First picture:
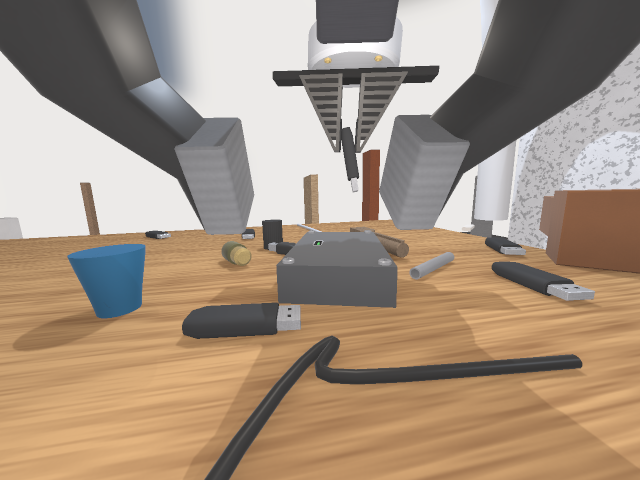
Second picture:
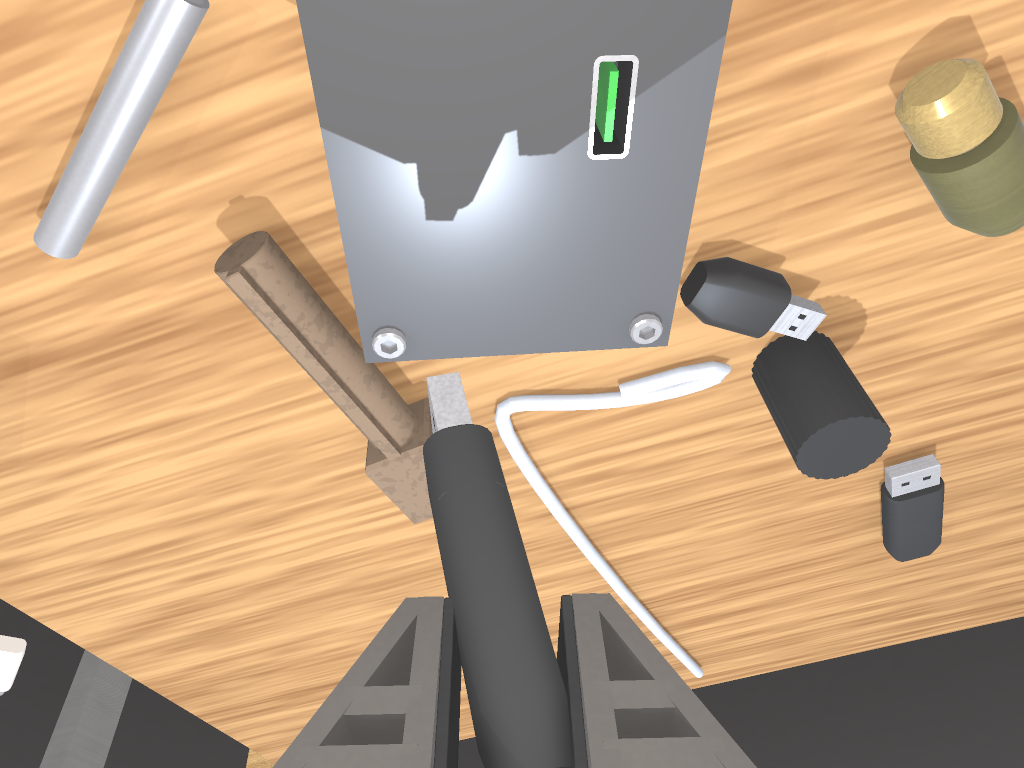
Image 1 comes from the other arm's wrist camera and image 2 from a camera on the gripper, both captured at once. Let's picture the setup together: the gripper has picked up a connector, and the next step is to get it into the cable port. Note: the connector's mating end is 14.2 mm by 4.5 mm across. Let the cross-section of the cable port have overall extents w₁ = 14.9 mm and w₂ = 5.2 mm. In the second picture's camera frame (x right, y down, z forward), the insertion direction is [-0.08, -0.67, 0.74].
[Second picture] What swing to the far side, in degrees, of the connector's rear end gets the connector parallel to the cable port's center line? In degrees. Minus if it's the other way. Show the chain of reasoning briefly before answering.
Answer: Tip at (445, 407)
30 mm back along its center line: (491, 600)
If it were straight, that would be at (448, 597)
The difference has a component of 15.4 px to the far side
At about 4.87 px/mm, that's 15.4 / 4.87 = 3.2 mm
Its rear end leans asin(3.2 / 30) = 6° that way, so its tip points to the near side
Final answer: -6
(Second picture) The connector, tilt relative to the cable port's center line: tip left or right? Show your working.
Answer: Tip at (445, 407)
30 mm back along its center line: (491, 600)
If it were straight, that would be at (448, 597)
The difference has a component of 37.4 px right
At about 8.77 px/mm, that's 37.4 / 8.77 = 4.3 mm
Its rear end leans asin(4.3 / 30) = 8° that way, so its tip points left
Final answer: left
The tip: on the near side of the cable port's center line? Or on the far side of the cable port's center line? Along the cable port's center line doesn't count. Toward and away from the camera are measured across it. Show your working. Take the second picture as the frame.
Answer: The second picture: tip at (445, 407), cable port at (612, 109)
The first picture: tip at (355, 191), cable port at (318, 242)
Let g be the gap along the axis, d the offset away from the second picture's camera, and s the offset to the right in the second picture
s ≈ -33.2 mm
In the second picture it looks 24.2 mm out along the axis: 0.42 g + 0.86 d + 0.3 s = 24.2
In the first picture it looks 41.6 mm out along the axis: 0.98 g + 0.21 d - 0.01 s = 41.6
Solving: g = 37.5 mm, d = 21.4 mm
Final answer: far side
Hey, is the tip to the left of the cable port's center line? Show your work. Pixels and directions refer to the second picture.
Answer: Tip at (445, 407), cable port at (612, 109)
Gap along the axis ≈ 37.5 mm
Pushed straight in, it lands at (443, 262)
Its miss has a component of 194.0 px left
Scale that way ≈ 5.85 px/mm
Offset = 194.0 / 5.85 = 33.2 mm
Final answer: yes
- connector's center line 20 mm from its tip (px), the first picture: (351, 167)
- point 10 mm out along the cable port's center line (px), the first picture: (317, 229)
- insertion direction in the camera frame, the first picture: [0.03, 0.98, 0.18]
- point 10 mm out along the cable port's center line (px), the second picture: (624, 135)
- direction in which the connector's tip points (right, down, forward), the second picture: [-0.24, -0.70, 0.67]
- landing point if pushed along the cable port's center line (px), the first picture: (355, 236)
